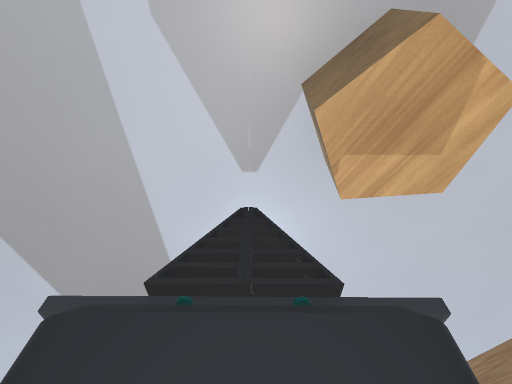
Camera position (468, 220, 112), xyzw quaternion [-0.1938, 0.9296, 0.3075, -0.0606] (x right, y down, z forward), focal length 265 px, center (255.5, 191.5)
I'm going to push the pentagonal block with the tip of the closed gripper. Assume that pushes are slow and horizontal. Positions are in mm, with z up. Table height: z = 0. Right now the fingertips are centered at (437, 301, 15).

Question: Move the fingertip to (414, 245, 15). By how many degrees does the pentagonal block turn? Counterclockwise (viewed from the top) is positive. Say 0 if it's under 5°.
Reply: 0

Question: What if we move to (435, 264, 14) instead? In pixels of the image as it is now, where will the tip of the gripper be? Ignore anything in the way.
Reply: (287, 155)

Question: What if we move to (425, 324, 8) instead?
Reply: (252, 242)

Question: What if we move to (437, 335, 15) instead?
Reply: (225, 258)
